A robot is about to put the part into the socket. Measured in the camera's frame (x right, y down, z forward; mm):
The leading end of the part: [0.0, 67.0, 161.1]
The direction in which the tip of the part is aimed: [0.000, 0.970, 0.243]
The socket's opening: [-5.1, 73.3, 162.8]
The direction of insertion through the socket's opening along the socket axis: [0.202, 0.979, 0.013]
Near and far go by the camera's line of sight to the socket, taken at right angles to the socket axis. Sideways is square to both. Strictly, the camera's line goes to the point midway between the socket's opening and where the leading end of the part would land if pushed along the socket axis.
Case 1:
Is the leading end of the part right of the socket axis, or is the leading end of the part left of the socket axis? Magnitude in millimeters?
6 mm right
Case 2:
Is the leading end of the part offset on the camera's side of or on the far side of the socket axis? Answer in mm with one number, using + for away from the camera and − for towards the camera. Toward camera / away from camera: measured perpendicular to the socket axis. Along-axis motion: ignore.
-2
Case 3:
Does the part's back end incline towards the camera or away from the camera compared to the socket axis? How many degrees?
15 deg towards
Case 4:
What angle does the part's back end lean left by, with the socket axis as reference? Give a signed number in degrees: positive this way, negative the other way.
-10
